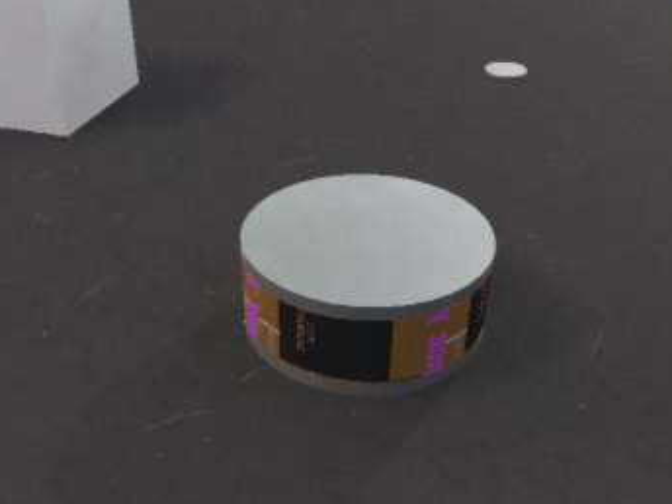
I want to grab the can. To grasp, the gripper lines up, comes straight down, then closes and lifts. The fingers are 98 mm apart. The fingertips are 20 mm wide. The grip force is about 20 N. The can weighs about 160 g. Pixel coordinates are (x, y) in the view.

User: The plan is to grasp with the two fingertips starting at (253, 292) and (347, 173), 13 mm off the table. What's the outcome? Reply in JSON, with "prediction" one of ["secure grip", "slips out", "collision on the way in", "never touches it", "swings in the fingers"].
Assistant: {"prediction": "collision on the way in"}
